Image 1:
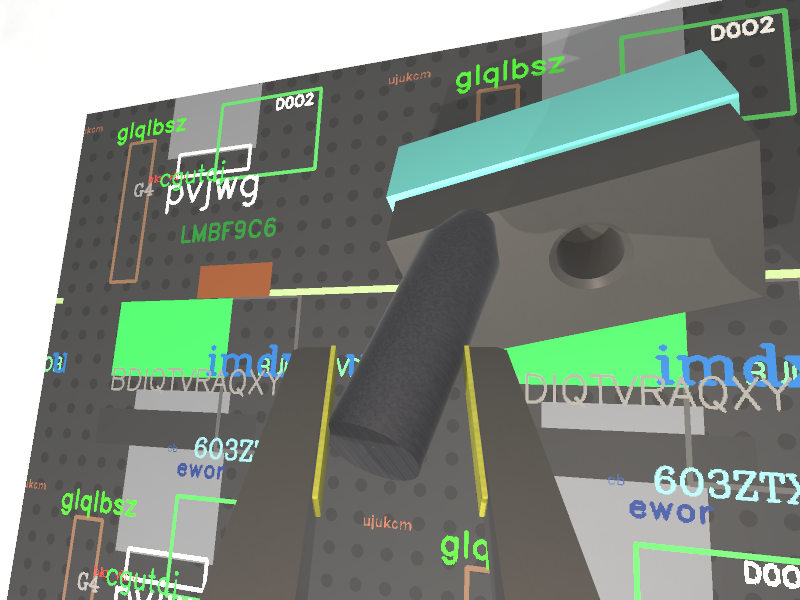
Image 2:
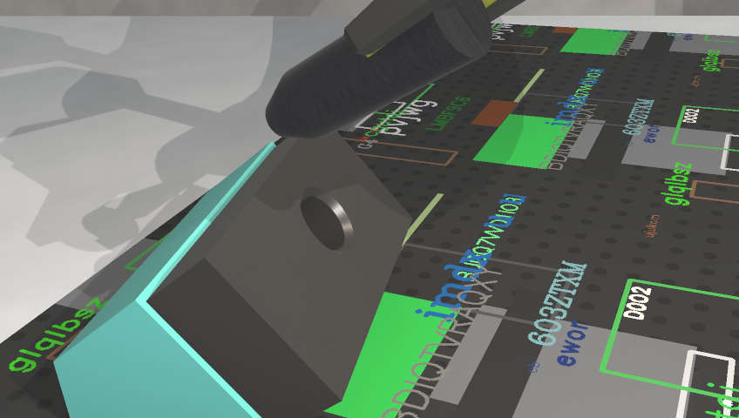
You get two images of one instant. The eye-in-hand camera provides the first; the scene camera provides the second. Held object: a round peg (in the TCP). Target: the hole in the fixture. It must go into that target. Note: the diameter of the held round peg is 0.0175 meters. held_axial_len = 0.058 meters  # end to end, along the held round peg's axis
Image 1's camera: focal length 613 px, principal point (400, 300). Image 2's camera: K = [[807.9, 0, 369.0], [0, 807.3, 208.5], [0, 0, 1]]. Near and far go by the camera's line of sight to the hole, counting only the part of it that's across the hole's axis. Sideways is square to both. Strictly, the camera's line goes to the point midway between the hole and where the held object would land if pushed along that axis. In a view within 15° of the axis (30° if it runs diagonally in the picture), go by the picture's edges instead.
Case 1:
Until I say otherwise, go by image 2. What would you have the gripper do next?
Tilt the round peg's back end 8 degrees toward the top of the picture and 18 degrees further from the camera, pivoting on its leading end. Move the round peg 28.2 mm toward the bottom of the picture and 27.1 mm further from the camera. Then slide it straight in.
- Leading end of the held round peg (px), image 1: (474, 226)
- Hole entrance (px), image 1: (590, 256)
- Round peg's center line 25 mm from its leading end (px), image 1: (436, 308)
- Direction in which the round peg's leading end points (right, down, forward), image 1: [0.37, -0.72, 0.58]
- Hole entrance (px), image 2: (327, 219)
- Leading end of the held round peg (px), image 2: (281, 118)
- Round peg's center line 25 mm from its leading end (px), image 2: (349, 79)
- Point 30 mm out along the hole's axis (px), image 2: (406, 164)
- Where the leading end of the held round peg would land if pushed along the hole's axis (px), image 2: (220, 168)
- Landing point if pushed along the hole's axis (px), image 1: (475, 177)
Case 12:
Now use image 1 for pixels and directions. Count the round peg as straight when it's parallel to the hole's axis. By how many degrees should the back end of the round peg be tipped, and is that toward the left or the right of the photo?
18°, toward the right.
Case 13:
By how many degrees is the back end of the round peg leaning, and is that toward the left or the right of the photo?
18°, toward the left.
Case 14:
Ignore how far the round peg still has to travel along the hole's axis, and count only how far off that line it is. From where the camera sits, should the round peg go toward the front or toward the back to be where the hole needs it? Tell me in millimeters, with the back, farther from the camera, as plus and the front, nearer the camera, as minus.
+28.8 mm
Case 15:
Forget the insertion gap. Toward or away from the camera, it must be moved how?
Away from the camera
